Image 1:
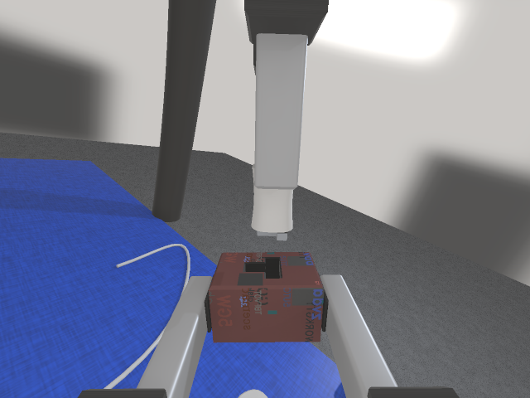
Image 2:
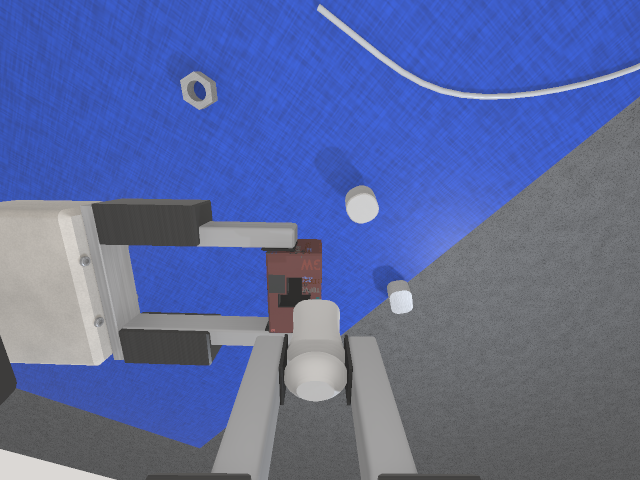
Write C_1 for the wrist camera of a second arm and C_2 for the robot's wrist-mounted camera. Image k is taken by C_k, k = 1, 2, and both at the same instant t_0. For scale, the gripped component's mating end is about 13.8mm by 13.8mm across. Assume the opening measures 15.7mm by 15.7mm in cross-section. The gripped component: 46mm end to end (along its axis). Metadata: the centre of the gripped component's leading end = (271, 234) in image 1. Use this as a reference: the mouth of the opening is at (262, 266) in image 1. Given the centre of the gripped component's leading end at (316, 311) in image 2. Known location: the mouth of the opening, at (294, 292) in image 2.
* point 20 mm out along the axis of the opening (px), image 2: (290, 313)
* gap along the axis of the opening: 10.5 mm
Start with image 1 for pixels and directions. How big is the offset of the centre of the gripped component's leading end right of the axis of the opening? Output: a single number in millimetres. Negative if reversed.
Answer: +4.3
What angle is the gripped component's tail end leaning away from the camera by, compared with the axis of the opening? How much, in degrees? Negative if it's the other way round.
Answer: 0
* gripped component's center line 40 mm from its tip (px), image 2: (315, 377)
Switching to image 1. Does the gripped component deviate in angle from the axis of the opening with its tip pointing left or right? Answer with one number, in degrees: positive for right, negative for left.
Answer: -2
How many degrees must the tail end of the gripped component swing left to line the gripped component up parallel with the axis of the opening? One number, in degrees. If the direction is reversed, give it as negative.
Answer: +2
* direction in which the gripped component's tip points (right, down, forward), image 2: [0.00, -0.31, 0.95]
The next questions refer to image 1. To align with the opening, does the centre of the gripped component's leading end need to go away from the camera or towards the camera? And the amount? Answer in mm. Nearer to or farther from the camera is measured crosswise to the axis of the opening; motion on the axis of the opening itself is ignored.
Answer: towards, 11.5 mm
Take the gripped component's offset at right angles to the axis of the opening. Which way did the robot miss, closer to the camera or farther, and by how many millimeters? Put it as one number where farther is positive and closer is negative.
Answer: +11.5 mm
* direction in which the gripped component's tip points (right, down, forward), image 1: [-0.03, 0.96, 0.28]
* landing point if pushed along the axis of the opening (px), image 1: (271, 253)
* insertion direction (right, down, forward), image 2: [-0.01, -0.27, 0.96]
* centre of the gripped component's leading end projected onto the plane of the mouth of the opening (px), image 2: (316, 300)
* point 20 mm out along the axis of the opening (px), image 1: (261, 225)
